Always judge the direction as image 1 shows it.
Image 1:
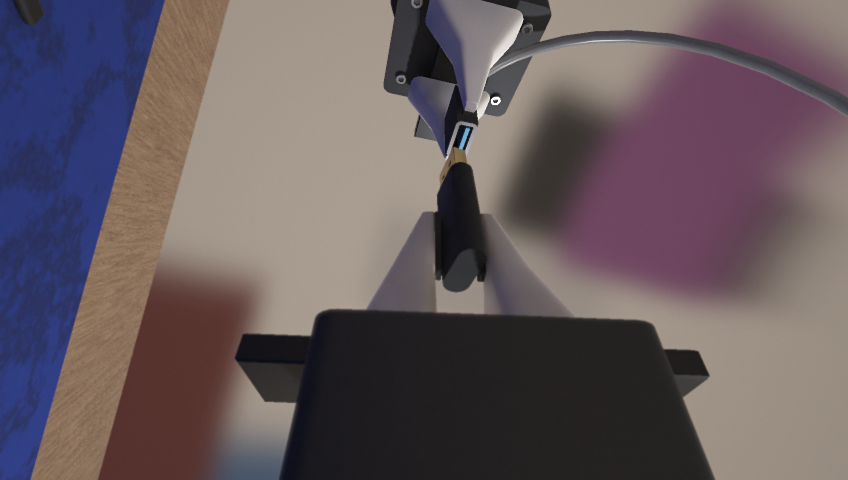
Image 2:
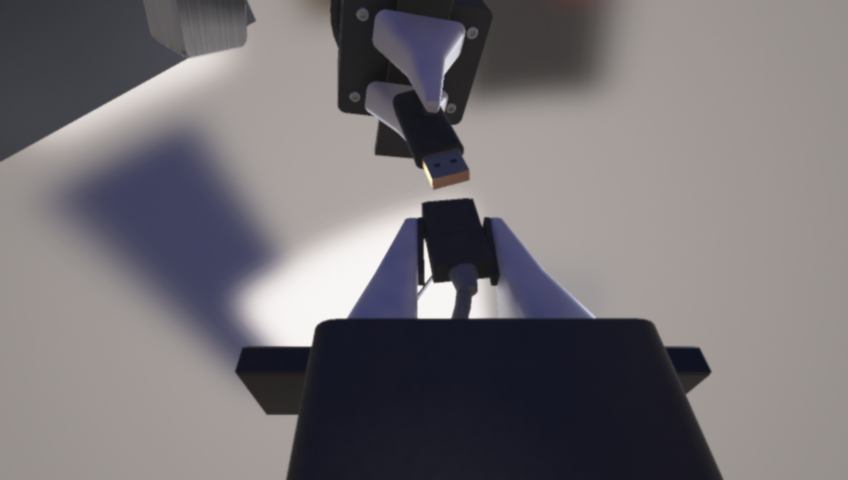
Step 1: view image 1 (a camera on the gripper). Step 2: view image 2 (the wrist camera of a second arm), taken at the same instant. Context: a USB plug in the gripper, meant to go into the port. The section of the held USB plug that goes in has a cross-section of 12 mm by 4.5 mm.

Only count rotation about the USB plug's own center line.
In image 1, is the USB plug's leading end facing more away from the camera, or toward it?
away

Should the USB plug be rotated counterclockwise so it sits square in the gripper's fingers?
yes

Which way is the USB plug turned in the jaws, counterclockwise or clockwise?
clockwise
